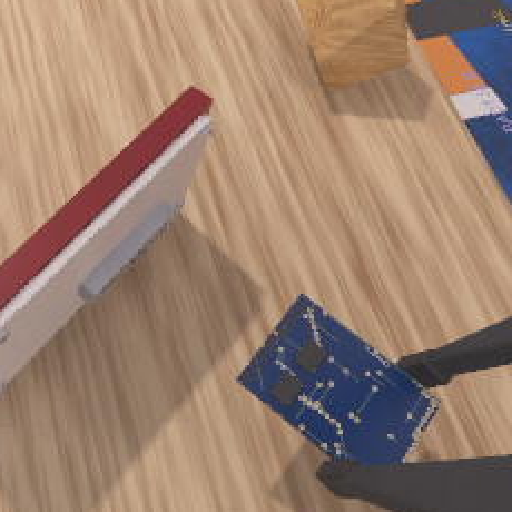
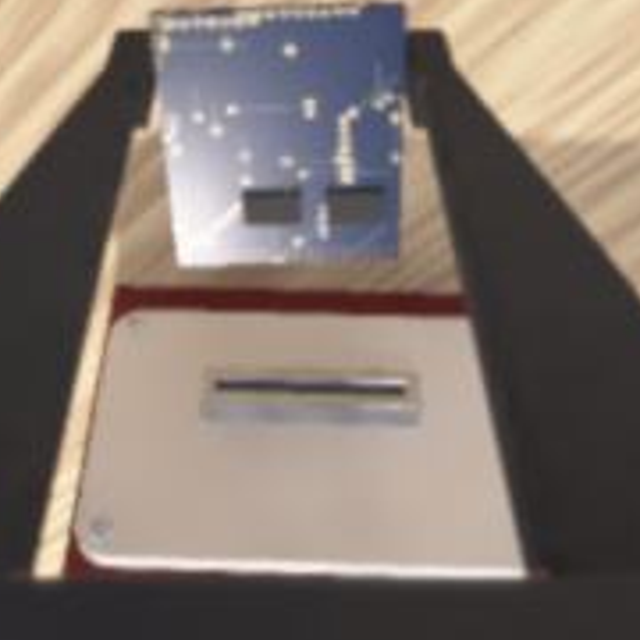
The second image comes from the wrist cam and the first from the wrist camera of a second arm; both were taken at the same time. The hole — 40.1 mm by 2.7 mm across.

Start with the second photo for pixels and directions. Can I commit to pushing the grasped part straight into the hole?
Not yet. Tilt the grasped part's tail end 2 deg right and 7 deg towards the camera, pivoting on its leading end. Twist it 2 deg clockwise, as seen from its tail end. Move the grasped part 4 mm right and 6 mm away from the camera. Then guide it straight in.
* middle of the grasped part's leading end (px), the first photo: (269, 335)
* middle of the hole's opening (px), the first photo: (136, 258)
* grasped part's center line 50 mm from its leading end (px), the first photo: (405, 443)
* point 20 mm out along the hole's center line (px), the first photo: (182, 293)
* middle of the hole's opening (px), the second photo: (309, 386)
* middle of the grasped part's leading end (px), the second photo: (289, 259)
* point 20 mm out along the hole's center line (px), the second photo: (310, 330)
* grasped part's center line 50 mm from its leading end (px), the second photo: (277, 21)
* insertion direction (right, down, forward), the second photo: [0.01, 0.76, 0.66]
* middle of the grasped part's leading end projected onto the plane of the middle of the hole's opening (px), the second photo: (290, 412)
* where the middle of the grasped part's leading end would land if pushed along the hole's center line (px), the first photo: (146, 242)
